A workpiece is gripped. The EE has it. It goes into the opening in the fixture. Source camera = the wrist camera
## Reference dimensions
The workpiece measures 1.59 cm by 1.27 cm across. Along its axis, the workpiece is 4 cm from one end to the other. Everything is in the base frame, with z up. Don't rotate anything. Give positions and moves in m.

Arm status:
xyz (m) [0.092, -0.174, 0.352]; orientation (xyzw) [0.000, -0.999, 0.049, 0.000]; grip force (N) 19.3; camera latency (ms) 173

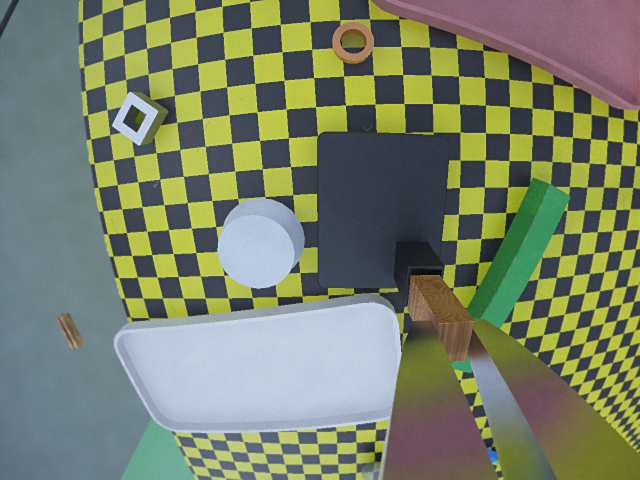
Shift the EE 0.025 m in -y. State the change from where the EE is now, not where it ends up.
[0.000, -0.025, 0.000]

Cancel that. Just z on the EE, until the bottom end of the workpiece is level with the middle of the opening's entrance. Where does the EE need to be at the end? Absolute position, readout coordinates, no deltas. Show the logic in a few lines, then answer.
Now at [0.092, -0.174, 0.352]
Move by [0.000, 0.000, -0.004]
x: 0.092 + 0.000 = 0.092
y: -0.174 + 0.000 = -0.174
z: 0.352 - 0.004 = 0.348
=> [0.092, -0.174, 0.348]
